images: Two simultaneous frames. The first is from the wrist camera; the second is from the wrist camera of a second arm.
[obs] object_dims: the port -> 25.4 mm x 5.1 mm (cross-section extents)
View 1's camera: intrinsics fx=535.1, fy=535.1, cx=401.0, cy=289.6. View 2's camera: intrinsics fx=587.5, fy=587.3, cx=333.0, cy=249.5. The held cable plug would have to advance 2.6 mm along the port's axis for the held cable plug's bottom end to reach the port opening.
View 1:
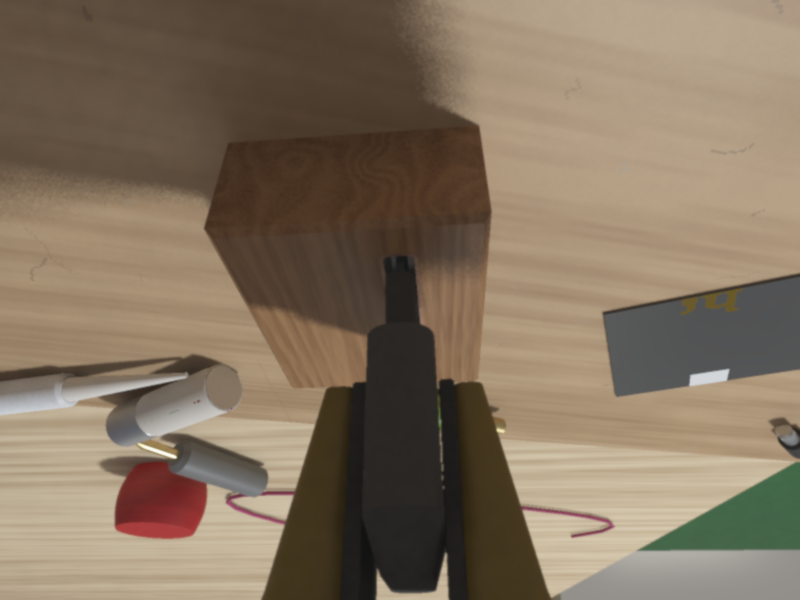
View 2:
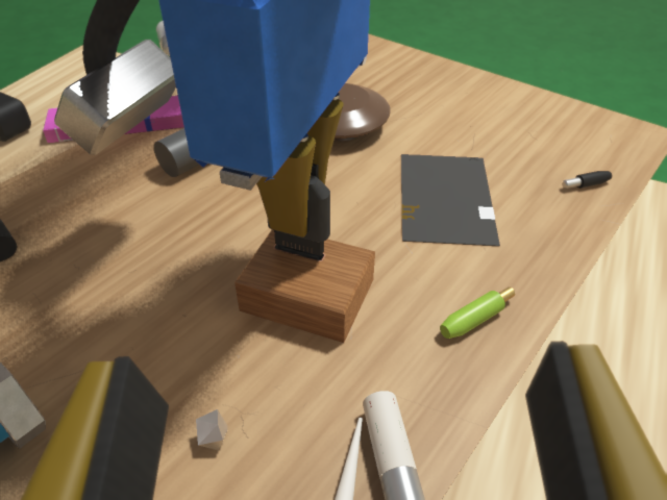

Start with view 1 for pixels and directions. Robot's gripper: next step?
It's lined up and straight, so guide it straight in.
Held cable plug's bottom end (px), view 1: (405, 313)
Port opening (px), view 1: (404, 300)
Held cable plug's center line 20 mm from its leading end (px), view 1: (407, 420)
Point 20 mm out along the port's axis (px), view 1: (405, 404)
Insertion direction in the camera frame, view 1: [-0.01, -0.81, 0.59]
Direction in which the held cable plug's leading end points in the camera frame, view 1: [-0.01, -0.81, 0.59]
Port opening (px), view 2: (299, 251)
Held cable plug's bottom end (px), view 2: (299, 247)
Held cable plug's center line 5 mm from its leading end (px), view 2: (299, 239)
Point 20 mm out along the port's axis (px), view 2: (297, 220)
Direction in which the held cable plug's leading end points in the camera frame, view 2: [-0.01, 0.73, 0.68]
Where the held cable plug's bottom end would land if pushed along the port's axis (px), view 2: (299, 251)
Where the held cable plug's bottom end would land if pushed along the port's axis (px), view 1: (404, 301)
